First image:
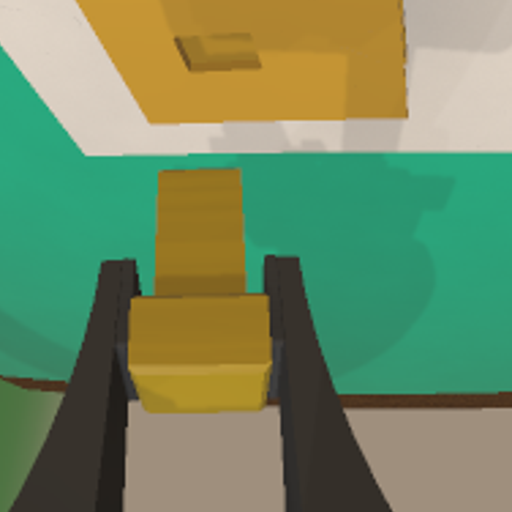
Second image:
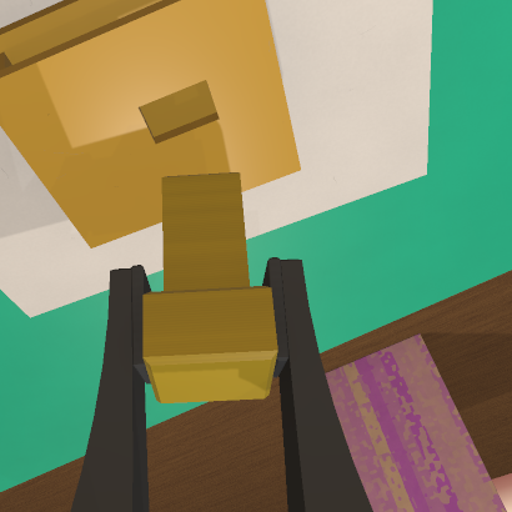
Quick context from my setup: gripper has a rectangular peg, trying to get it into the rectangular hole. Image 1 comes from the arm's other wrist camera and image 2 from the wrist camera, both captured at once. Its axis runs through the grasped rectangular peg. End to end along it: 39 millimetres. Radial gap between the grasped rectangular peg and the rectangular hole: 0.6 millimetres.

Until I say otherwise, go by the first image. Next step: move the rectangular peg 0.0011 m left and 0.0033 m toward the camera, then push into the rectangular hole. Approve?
Not yet. Swing the rectangular peg's back end 9° left and 9° away from the camera, pivoting on its tip. Turn it 14° counterclockwise, as seen from its back end. Then make that move, and guide it straight in.
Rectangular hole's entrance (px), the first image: (218, 53)
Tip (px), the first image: (200, 182)
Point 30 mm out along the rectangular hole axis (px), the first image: (192, 189)
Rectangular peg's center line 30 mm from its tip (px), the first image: (201, 339)
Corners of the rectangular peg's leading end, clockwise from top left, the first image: (164, 170), (235, 168), (234, 194), (167, 195)
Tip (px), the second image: (201, 187)
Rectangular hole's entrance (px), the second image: (179, 113)
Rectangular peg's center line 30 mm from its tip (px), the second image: (209, 331)
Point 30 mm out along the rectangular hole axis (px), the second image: (209, 212)
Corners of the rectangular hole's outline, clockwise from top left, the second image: (138, 107), (206, 79), (219, 119), (155, 144)
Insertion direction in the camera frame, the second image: [-0.19, -0.81, 0.55]
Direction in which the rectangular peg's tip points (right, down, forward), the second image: [-0.03, -0.90, 0.44]
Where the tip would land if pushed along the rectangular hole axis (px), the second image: (175, 100)
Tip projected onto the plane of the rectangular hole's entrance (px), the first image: (221, 64)
